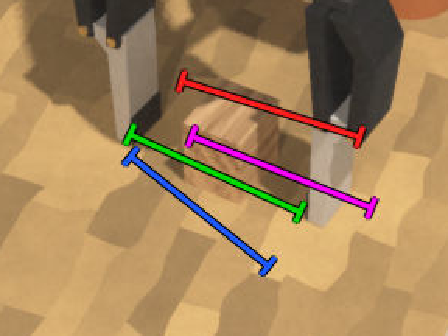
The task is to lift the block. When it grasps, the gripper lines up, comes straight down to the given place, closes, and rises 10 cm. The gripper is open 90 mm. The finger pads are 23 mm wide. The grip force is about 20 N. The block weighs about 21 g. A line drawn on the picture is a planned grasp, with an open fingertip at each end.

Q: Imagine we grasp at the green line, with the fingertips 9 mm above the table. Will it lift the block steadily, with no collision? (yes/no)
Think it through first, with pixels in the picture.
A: Open fingertips: [129, 134] and [299, 212]
Way in: clear.
The fingers overlap it by 26 mm from their tips.
Width at the pads: 28 mm
Once gripped, the pads press on it head-on.
Weight: about 21 g
Center of mass: [231, 141], 12 mm horizontally from the middle of where it's gripped
The pads can hold that.
Answer: yes
